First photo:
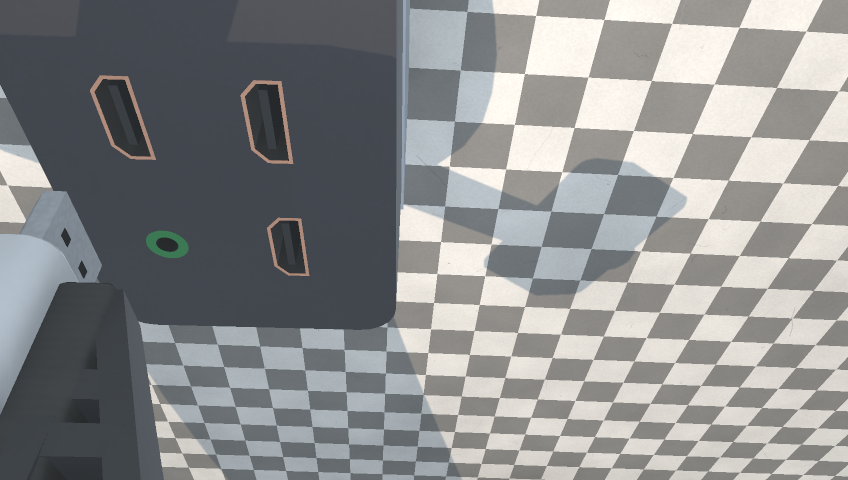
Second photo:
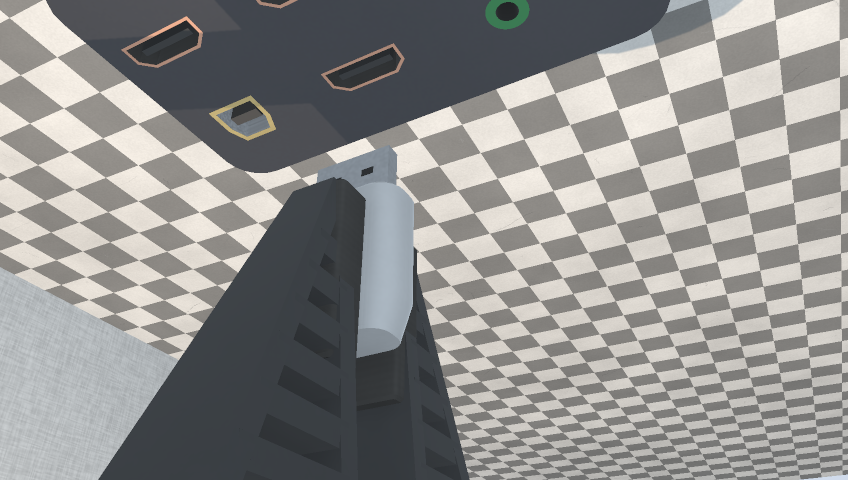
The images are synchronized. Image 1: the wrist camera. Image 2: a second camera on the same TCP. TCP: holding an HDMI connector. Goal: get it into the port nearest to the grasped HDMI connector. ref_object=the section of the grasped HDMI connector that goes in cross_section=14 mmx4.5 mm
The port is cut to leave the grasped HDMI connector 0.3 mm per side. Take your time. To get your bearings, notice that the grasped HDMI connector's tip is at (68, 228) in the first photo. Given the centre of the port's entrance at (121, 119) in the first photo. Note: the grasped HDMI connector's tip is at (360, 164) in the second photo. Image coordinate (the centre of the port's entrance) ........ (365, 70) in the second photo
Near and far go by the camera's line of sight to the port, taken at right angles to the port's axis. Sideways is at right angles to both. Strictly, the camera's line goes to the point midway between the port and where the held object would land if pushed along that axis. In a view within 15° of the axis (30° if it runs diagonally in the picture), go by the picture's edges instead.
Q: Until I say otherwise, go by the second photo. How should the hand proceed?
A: It's lined up and straight, so slide it straight in.

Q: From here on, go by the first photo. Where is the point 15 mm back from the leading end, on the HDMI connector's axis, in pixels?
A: (22, 324)

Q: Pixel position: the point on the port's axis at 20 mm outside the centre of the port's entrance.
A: (76, 215)

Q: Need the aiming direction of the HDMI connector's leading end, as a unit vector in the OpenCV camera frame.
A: [0.01, -0.74, 0.67]

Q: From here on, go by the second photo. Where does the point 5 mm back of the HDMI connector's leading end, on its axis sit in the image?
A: (358, 187)

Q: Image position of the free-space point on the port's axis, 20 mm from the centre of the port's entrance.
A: (359, 152)

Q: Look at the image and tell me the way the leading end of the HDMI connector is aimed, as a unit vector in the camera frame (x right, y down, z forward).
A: [0.00, -0.83, 0.55]

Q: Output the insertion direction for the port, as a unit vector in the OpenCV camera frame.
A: [0.00, -0.83, 0.55]

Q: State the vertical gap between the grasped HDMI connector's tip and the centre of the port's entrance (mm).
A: 22.4

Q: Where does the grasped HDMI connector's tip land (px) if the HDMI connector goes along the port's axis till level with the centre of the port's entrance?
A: (366, 71)

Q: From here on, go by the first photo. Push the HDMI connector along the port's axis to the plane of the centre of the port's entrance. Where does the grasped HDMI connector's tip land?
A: (120, 119)
